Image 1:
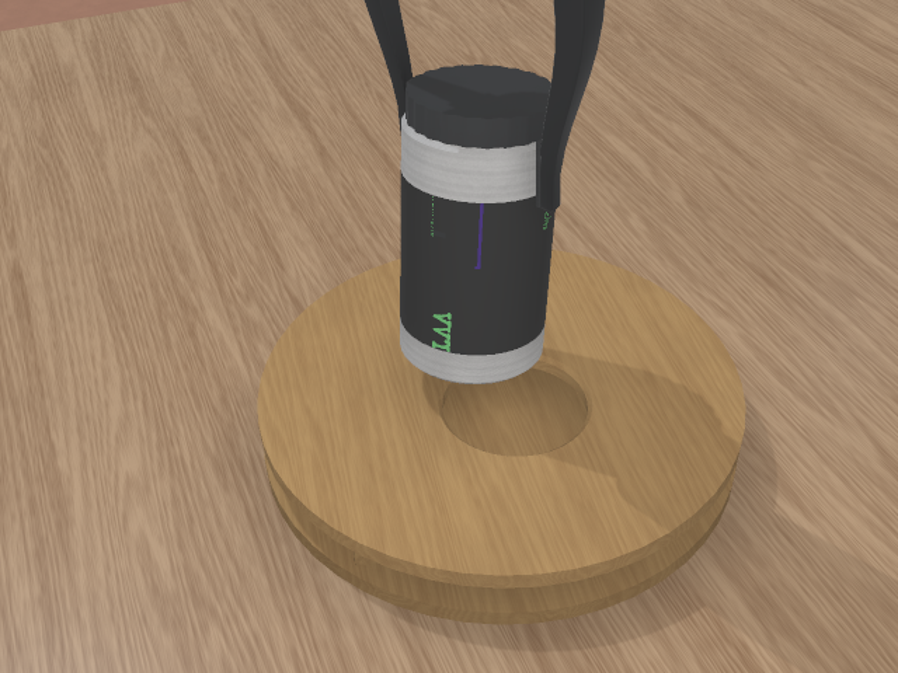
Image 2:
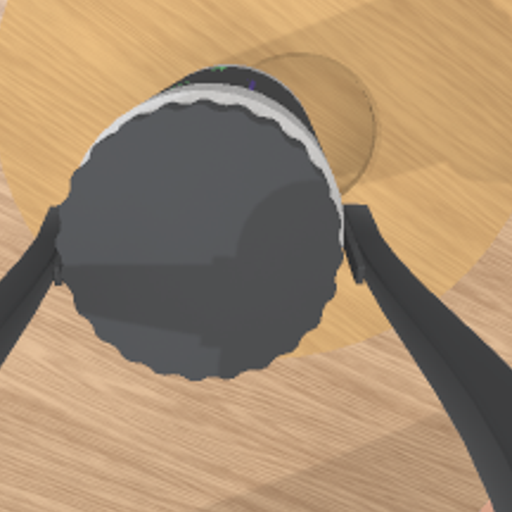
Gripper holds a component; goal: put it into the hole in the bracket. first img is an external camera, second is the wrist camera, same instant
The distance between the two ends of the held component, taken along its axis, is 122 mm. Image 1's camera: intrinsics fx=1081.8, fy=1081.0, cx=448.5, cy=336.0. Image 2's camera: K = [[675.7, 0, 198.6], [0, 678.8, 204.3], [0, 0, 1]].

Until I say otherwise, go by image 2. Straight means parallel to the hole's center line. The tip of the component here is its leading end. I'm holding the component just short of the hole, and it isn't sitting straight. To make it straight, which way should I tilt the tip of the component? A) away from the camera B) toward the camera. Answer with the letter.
B
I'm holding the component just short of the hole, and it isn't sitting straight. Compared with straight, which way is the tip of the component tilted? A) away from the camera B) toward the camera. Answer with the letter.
A
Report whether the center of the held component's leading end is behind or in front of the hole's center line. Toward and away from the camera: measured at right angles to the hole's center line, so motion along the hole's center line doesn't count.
in front
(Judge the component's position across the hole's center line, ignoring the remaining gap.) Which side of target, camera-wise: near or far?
Near.
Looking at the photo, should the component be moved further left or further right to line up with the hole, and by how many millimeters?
Further right, 26.5 mm
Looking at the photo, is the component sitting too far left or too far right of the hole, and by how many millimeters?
Too far left, 26.5 mm
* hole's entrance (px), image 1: (514, 400)
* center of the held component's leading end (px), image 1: (471, 345)
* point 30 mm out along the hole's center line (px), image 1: (516, 350)
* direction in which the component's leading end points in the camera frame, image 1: [-0.03, 0.84, 0.54]
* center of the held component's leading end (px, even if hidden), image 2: (229, 150)
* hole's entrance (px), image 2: (294, 139)
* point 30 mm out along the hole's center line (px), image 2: (301, 161)
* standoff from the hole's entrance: 17.8 mm
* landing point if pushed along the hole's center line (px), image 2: (229, 137)
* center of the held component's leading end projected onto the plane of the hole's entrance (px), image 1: (471, 374)
